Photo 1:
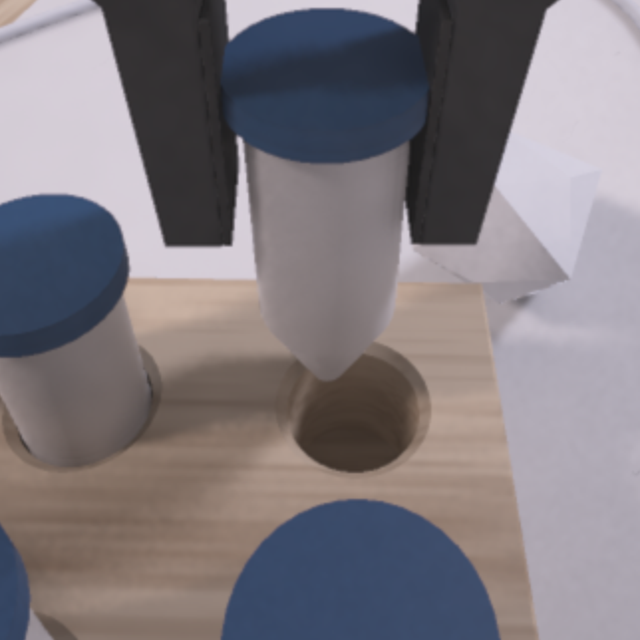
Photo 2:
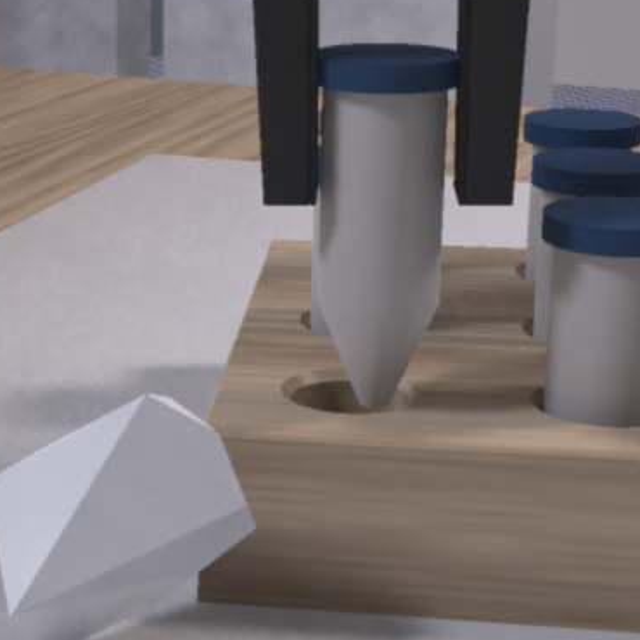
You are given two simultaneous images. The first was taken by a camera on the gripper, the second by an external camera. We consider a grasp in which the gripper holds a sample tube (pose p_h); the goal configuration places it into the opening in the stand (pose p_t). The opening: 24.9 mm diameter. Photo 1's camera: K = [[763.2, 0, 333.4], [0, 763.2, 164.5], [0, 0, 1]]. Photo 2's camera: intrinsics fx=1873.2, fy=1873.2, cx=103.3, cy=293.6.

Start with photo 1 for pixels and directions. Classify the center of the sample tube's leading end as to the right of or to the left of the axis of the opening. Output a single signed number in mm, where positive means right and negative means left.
-5.0

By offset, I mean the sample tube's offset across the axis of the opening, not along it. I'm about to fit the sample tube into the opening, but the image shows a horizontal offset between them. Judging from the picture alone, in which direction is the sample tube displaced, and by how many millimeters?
Left, 5.0 mm.

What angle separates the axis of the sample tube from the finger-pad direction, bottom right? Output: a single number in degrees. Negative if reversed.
1.1

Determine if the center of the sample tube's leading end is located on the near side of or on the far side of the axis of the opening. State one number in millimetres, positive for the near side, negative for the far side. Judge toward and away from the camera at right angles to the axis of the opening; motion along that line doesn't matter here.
-7.5

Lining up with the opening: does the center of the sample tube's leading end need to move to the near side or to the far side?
Near side
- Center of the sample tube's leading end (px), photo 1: (327, 367)
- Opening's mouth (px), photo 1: (353, 403)
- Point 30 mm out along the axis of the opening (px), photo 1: (357, 301)
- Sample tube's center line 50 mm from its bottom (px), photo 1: (326, 176)
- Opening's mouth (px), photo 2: (351, 390)
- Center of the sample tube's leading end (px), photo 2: (374, 403)
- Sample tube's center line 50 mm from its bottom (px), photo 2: (382, 158)
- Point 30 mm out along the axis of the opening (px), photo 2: (355, 248)
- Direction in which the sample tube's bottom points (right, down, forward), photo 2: [0.01, 0.96, 0.27]
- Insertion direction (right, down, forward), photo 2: [0.01, 0.96, 0.27]
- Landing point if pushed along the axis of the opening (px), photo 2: (374, 403)
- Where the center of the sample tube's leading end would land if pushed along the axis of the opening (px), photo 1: (327, 368)
